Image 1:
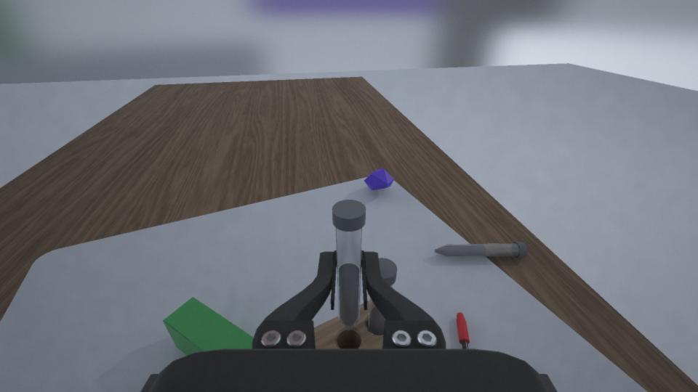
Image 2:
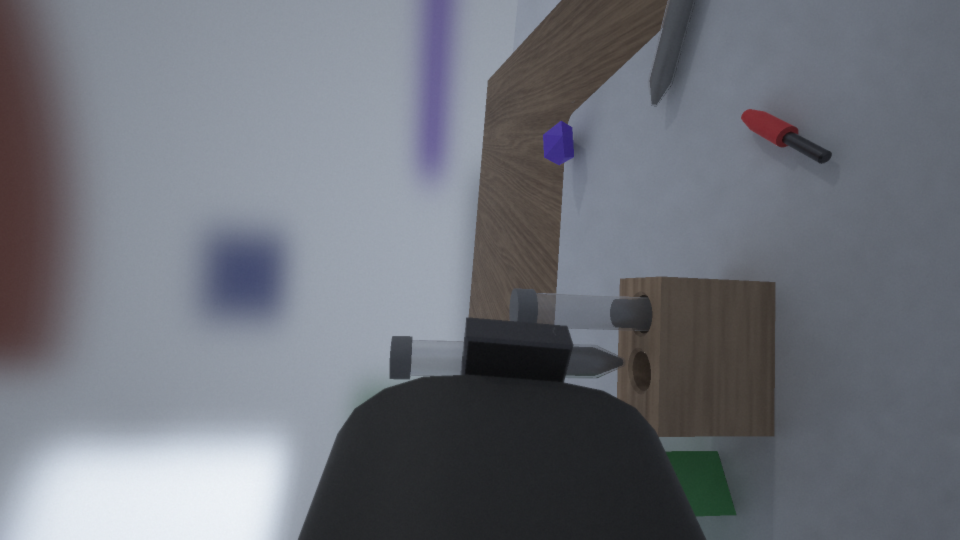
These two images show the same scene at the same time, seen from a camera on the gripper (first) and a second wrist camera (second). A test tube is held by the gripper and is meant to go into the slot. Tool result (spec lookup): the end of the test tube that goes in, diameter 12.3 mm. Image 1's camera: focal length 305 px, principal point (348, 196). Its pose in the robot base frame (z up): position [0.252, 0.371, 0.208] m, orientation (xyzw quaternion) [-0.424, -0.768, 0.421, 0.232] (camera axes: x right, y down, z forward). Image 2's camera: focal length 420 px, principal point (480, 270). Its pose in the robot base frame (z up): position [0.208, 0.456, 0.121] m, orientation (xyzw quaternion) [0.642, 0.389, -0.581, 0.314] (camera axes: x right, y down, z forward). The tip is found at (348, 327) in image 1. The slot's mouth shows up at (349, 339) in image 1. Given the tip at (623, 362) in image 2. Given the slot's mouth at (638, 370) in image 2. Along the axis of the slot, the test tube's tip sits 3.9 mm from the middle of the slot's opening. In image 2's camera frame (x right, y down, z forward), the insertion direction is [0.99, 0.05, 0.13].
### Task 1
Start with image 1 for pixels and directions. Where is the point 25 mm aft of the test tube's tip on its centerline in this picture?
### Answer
(348, 299)
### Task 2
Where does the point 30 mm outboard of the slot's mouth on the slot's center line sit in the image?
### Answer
(349, 305)
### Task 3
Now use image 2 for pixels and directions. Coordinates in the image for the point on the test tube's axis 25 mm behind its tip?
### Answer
(558, 360)
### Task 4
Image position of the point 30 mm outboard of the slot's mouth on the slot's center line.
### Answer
(559, 369)
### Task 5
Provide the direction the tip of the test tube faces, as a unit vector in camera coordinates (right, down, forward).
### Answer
[0.99, 0.05, 0.13]
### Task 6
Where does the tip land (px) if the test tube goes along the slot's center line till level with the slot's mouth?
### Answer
(633, 362)
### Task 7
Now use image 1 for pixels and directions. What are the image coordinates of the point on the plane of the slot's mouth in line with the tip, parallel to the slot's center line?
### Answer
(348, 331)
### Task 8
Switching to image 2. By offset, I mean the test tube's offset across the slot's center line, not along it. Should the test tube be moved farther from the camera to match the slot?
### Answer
No
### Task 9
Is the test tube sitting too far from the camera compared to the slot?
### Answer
Yes
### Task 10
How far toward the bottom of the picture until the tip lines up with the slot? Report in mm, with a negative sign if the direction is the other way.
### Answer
3.0
